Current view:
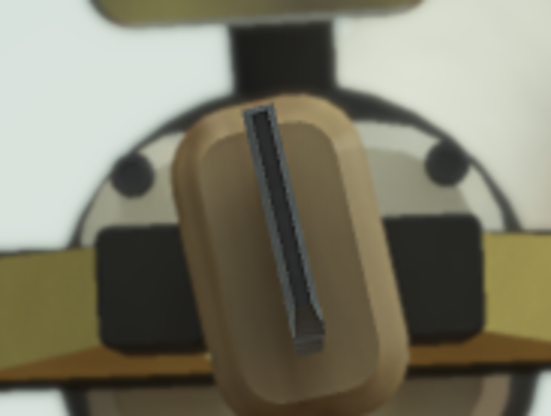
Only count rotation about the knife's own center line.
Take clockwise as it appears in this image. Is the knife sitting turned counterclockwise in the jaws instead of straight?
yes

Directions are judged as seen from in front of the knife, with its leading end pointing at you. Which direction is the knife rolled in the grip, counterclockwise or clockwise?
counterclockwise

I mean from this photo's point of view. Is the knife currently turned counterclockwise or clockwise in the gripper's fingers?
counterclockwise

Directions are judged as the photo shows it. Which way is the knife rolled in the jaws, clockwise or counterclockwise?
counterclockwise
